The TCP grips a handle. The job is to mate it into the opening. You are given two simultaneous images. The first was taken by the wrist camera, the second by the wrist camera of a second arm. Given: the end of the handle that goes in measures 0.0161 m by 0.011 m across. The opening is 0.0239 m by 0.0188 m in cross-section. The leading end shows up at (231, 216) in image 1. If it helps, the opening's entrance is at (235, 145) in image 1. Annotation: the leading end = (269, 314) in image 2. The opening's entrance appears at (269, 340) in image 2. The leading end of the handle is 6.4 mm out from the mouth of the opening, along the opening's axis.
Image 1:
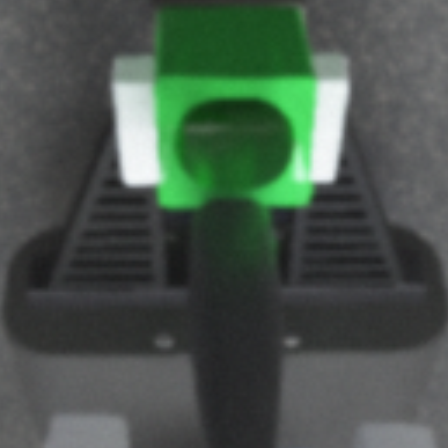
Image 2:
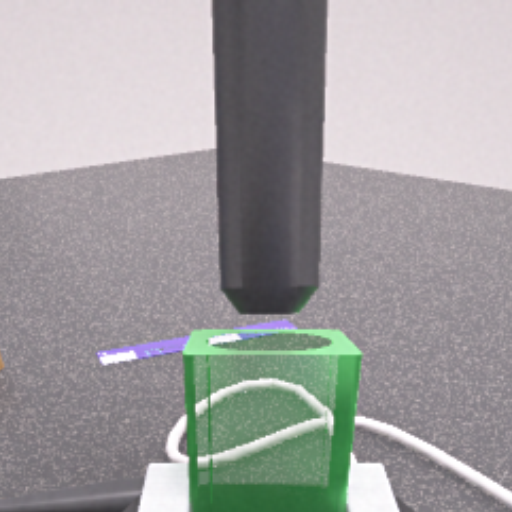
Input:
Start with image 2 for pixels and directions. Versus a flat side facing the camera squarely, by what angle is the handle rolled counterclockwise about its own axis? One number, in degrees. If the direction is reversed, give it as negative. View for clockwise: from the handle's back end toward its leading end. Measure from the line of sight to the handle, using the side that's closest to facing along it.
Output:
+1
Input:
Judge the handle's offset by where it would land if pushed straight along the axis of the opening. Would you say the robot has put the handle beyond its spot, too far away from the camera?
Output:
No
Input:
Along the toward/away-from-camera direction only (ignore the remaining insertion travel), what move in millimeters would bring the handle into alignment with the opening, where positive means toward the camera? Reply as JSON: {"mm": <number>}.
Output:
{"mm": -11.6}
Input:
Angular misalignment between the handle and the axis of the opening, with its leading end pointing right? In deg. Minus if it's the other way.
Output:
+2
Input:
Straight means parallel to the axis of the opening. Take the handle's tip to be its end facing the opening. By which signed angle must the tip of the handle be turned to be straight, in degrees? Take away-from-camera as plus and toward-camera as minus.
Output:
+7°
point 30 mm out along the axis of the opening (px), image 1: (241, 226)
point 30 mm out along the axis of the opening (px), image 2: (274, 152)
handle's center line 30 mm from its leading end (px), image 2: (269, 94)
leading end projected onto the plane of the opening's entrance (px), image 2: (268, 353)
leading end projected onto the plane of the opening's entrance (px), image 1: (230, 200)
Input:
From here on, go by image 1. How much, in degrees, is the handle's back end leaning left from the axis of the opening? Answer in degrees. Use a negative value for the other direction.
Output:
+1
